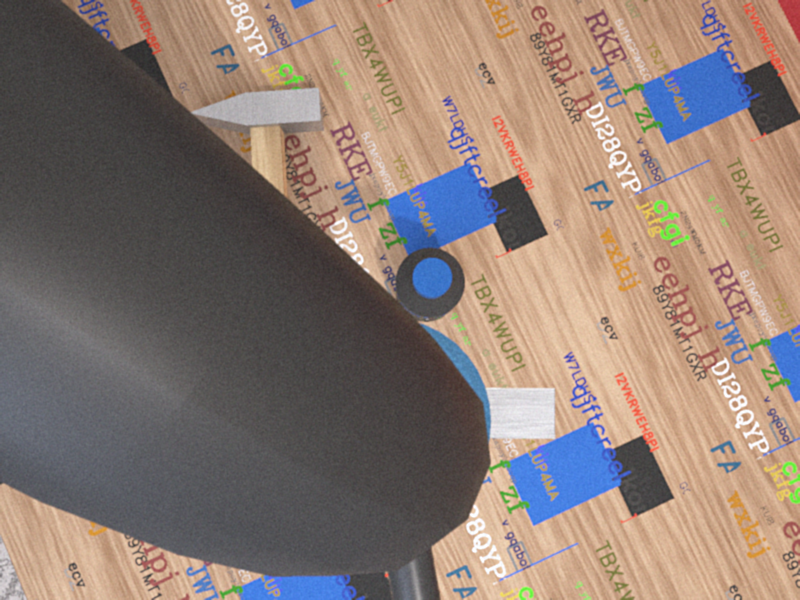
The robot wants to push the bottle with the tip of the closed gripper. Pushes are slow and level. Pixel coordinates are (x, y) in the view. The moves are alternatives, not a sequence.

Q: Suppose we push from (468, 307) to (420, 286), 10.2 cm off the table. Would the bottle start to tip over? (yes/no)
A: yes

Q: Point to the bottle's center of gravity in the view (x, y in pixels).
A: (428, 286)

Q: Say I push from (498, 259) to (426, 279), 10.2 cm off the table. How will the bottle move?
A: It starts to tip over.

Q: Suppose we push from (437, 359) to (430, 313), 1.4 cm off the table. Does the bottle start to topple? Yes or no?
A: No
